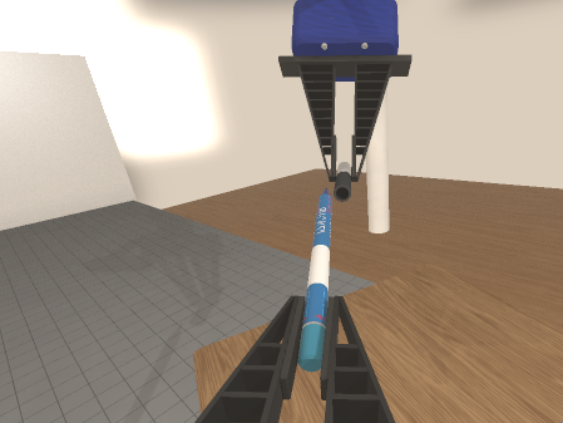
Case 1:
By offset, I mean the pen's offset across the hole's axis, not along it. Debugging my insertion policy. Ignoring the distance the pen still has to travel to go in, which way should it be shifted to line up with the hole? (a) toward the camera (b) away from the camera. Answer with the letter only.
b
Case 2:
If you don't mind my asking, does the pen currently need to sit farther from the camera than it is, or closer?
farther
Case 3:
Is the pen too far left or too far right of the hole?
left
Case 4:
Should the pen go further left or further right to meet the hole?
right
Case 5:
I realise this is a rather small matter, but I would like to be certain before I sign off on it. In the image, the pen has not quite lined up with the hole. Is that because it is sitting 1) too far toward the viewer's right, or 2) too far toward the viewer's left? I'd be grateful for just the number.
2
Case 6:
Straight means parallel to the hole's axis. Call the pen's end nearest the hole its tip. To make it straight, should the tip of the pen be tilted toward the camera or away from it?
The tip should be tilted 4.6° away from the camera.
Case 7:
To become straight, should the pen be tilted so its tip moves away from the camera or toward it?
It should be tilted so its tip moves away from the camera.
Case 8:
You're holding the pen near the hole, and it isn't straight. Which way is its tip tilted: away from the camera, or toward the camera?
toward
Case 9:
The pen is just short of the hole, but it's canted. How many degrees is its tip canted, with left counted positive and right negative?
+3.0°
